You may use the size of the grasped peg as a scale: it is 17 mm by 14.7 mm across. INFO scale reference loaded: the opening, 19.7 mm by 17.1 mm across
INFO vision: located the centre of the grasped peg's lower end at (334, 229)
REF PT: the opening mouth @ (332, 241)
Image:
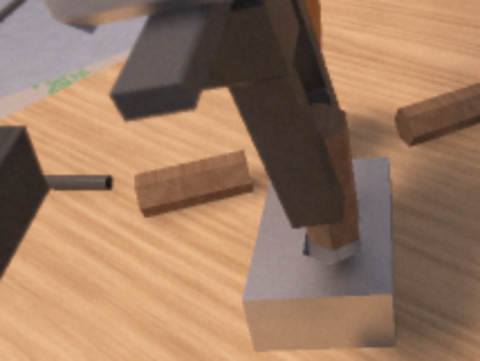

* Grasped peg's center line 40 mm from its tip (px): (317, 128)
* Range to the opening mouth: 20.4 cm
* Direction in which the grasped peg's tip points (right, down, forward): [0.09, 0.75, 0.65]
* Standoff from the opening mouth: 4 mm
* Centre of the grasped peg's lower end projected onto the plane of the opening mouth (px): (336, 240)
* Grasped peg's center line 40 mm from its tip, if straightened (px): (318, 114)
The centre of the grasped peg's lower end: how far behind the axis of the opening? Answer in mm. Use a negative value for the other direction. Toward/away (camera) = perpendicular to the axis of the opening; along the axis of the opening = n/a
+1
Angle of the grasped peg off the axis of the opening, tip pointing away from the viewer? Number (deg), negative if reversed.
+9
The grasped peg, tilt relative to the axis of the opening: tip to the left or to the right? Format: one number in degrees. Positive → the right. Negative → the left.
+1
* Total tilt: 9 degrees
